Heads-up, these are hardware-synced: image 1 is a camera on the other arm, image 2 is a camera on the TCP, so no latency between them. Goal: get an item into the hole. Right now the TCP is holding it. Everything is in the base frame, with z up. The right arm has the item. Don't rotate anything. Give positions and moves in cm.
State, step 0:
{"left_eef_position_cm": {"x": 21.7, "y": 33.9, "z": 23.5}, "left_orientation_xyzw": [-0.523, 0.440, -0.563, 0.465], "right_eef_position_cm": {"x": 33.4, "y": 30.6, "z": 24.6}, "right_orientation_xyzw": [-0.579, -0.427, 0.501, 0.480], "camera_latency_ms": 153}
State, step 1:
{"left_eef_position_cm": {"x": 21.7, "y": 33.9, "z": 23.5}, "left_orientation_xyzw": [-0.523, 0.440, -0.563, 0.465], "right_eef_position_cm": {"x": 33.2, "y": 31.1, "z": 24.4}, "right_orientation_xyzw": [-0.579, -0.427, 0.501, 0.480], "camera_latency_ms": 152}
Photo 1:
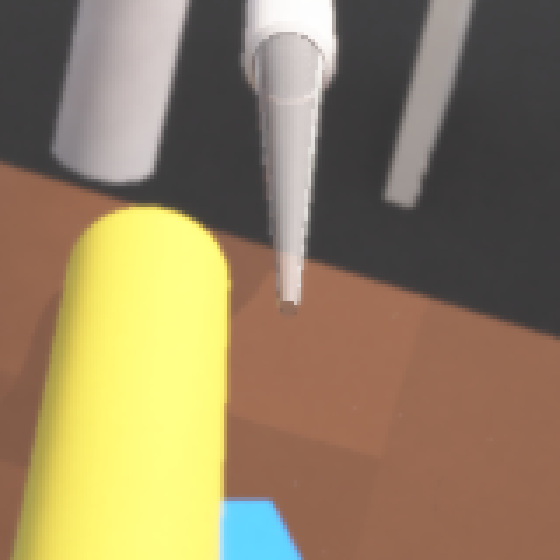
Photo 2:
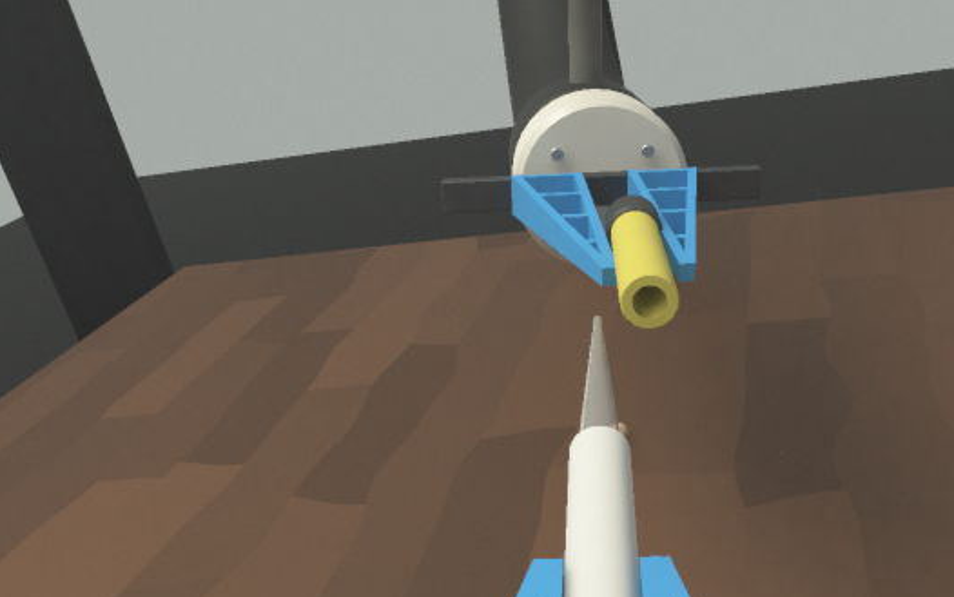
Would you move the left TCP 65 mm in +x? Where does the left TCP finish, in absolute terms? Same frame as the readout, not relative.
{"x": 28.2, "y": 33.9, "z": 23.5}
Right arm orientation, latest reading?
[-0.579, -0.427, 0.501, 0.480]
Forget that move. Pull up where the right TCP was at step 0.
{"x": 33.4, "y": 30.6, "z": 24.6}
